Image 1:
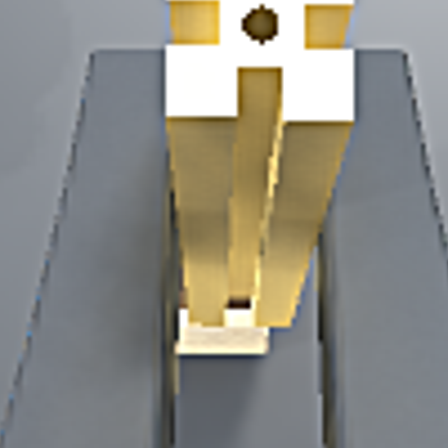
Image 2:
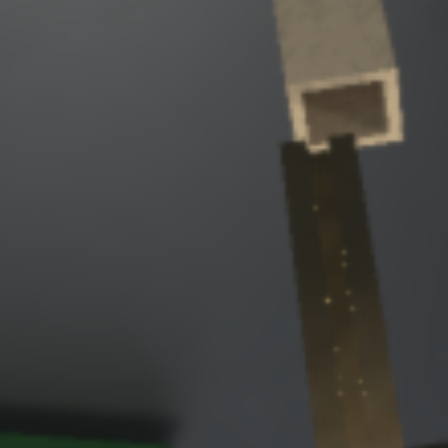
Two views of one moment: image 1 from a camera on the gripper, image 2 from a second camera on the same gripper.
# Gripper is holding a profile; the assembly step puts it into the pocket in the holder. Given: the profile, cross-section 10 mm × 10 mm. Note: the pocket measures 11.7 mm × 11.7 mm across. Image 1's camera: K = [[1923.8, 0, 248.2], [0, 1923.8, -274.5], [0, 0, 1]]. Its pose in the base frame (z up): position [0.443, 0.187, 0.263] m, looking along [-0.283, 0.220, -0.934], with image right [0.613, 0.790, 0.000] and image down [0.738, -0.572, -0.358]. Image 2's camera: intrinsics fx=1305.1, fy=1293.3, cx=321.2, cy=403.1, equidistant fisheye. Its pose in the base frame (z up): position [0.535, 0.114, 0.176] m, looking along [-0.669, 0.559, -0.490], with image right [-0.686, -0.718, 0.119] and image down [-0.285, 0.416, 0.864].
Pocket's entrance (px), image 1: (196, 251)
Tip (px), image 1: (240, 274)
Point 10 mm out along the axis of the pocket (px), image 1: (194, 241)
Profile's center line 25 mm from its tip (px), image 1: (243, 236)
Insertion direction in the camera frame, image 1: [0.00, 0.36, 0.93]
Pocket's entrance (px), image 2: (346, 113)
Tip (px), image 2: (320, 160)
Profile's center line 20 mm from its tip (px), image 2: (337, 282)
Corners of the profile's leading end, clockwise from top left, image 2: (279, 142), (354, 132), (358, 176), (287, 186)
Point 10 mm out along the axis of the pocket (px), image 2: (355, 166)
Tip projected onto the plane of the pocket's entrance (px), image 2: (311, 103)
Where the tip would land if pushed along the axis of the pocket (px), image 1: (240, 284)
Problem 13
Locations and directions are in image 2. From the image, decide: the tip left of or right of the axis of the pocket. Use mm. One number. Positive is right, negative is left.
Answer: -4.7
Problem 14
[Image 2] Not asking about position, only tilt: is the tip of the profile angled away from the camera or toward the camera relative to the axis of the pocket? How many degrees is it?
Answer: 2 degrees toward
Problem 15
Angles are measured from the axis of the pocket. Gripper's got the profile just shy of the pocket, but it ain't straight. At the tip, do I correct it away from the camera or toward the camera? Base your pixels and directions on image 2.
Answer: Away
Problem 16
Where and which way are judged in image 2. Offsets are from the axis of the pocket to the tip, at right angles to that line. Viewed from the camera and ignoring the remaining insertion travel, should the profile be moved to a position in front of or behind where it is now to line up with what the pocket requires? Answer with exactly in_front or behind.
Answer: behind
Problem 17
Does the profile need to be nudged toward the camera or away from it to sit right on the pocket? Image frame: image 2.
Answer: Away from it
